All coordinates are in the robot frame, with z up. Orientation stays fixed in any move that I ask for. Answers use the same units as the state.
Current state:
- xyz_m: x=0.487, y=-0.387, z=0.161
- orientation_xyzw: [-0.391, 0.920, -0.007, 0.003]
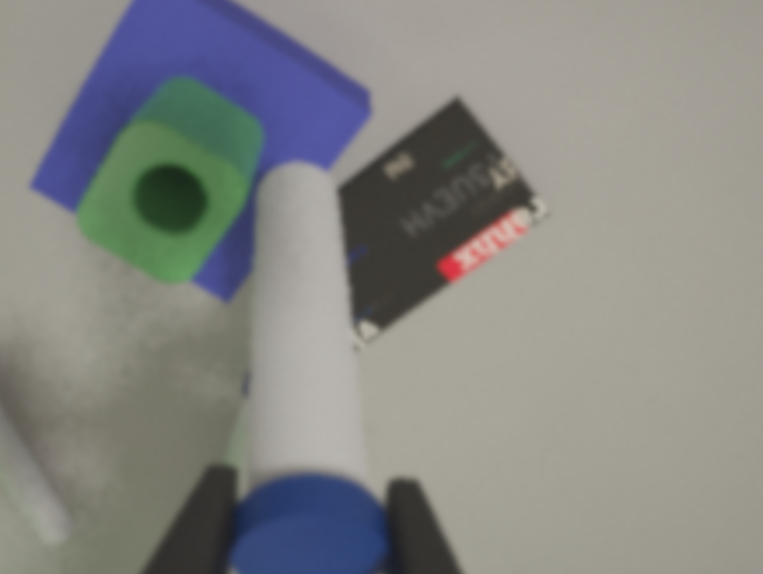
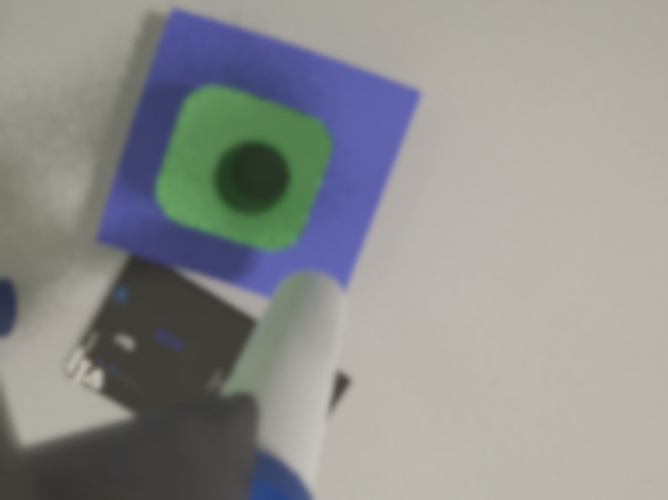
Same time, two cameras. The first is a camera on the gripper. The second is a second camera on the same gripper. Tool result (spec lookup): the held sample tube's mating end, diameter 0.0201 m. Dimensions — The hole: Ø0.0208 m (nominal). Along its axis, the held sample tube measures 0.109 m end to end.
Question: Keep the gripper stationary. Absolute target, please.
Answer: x=0.487, y=-0.387, z=0.161
